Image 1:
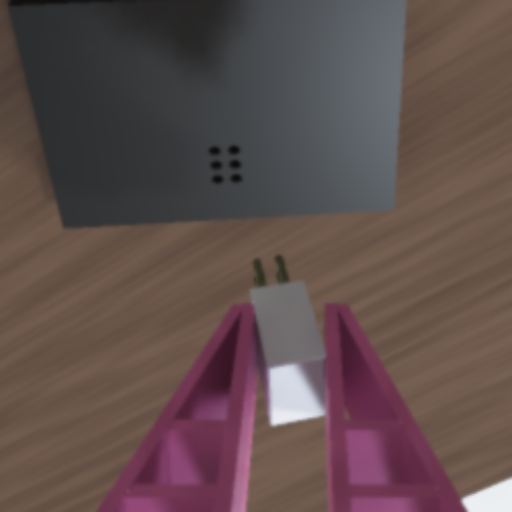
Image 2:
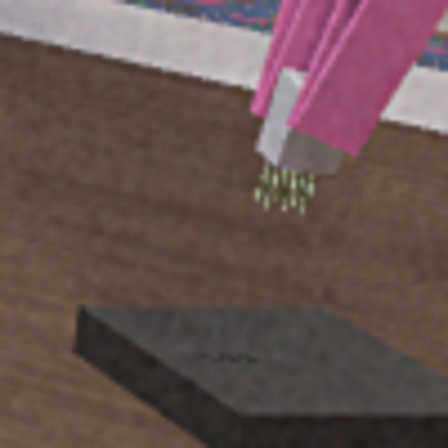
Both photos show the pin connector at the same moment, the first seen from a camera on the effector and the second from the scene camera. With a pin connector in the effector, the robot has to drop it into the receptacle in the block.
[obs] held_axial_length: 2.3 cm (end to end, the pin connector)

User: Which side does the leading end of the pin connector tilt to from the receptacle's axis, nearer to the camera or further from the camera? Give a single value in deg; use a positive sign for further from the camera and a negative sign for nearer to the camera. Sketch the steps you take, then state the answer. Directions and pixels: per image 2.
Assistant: If it were straight, the pin connector would be seen about 78° from end-on
It's seen about 73° from end-on
Its back end leans 78 - 73 = 5° nearer to the camera, so its leading end points further from the camera
=> 5
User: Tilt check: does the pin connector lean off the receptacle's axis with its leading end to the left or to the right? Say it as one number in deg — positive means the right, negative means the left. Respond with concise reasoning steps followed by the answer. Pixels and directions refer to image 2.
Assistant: Leading end at (281, 205)
10 mm back along its center line: (299, 151)
If it were straight, that would be at (289, 148)
The difference has a component of 9.9 px to the right
At about 5.96 px/mm, that's 9.9 / 5.96 = 1.7 mm
Its back end leans asin(1.7 / 10) = 10° that way, so its leading end points to the left
=> -10
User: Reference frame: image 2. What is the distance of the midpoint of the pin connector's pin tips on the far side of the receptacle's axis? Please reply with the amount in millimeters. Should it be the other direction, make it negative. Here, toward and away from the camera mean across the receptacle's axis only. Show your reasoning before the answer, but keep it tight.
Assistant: Image 2: leading end at (281, 205), receptacle at (230, 358)
Image 1: leading end at (268, 277), receptacle at (225, 165)
Let g be the gap along the axis, d the offset away from image 2's camera, and s the offset to the right in image 2
s ≈ 5.1 mm
In image 2 it looks 26.6 mm out along the axis: 0.97 g + 0.26 d = 26.6
In image 1 it looks 7.2 mm across the axis (right is positive): -0.91 d + 0.41 s = 7.2
Solving: g = 28.9 mm, d = -5.6 mm
=> -5.6
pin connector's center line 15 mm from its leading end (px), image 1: (287, 348)
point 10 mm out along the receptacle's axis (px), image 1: (224, 203)
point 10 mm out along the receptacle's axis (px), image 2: (237, 302)
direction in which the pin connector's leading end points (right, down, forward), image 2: [-0.28, 0.92, 0.28]
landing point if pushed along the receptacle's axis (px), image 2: (259, 370)
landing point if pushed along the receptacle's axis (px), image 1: (264, 155)
